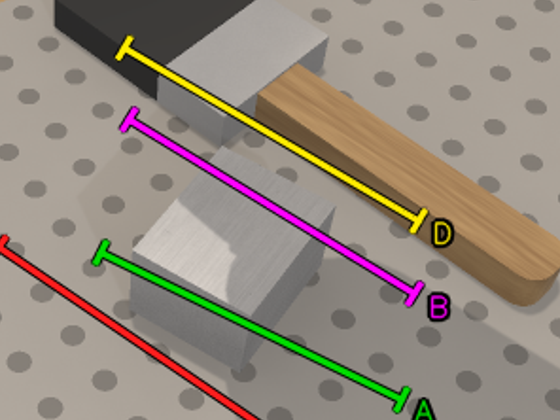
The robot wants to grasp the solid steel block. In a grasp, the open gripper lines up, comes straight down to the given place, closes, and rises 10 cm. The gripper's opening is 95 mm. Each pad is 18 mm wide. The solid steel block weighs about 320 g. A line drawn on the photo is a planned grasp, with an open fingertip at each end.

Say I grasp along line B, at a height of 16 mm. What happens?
It's held firmly, and lifts cleanly.
